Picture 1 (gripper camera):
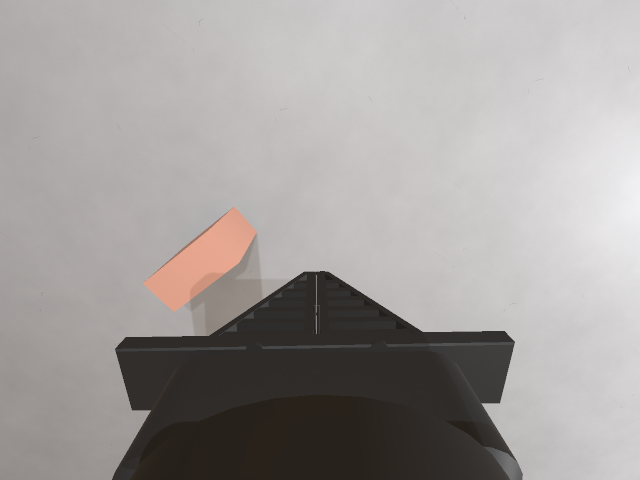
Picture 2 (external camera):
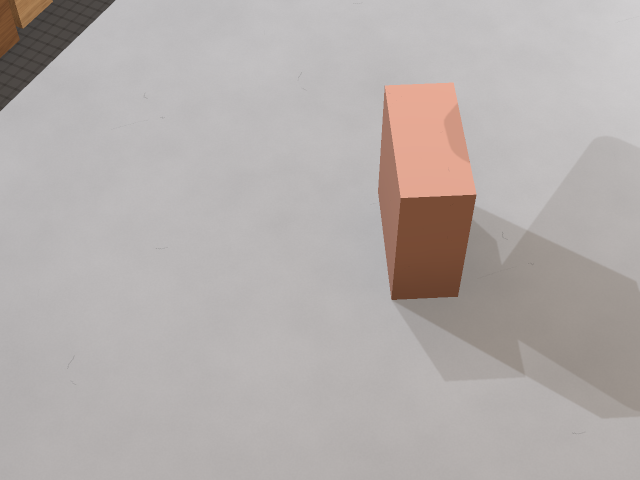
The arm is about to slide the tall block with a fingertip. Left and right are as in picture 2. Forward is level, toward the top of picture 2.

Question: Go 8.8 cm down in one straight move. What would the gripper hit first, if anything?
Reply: Nothing
